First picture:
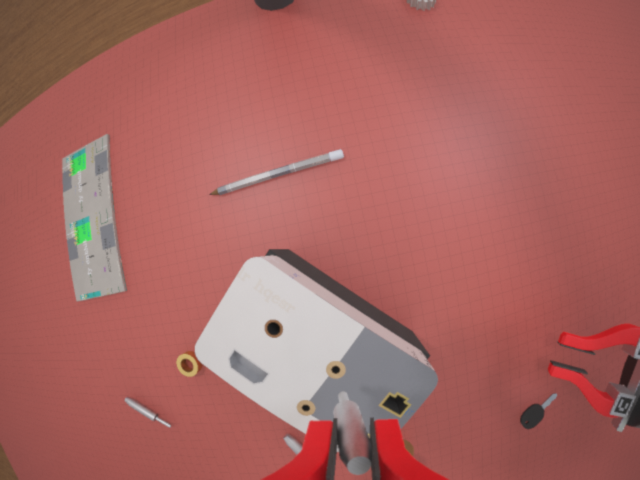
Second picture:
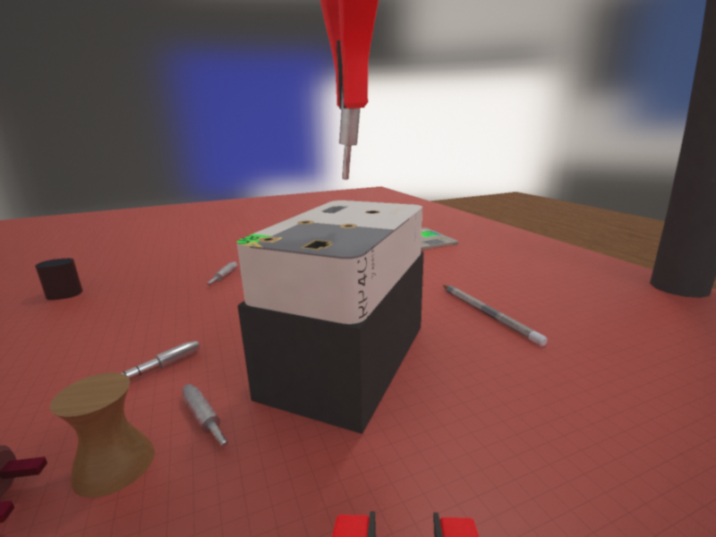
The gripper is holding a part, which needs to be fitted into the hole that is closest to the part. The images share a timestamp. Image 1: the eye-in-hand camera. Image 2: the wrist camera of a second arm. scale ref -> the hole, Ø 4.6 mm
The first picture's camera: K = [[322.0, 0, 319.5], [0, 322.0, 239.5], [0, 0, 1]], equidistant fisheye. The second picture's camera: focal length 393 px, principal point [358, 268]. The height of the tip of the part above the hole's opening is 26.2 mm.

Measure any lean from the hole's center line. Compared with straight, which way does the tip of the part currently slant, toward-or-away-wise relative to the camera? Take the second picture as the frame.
Away from the camera

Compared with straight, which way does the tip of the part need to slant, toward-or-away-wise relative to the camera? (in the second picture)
Toward the camera

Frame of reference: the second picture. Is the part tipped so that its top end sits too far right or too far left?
right

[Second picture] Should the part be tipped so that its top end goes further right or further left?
left

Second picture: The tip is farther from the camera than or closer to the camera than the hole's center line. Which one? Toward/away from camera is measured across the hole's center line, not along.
Closer

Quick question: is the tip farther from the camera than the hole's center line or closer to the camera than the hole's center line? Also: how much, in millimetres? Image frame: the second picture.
Closer, 4.5 mm
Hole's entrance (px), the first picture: [335, 369]
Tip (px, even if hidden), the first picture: [342, 395]
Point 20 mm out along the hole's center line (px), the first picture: [333, 386]
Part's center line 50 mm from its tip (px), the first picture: [356, 454]
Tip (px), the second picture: [345, 179]
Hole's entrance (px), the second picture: [348, 226]
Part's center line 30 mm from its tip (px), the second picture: [350, 119]
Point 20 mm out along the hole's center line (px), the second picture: [347, 190]
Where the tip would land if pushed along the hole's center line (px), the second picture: [346, 228]
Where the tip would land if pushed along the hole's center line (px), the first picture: [344, 372]

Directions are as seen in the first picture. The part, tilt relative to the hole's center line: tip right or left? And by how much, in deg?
Left, 6 deg

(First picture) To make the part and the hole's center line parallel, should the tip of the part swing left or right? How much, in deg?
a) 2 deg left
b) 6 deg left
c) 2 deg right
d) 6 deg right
d
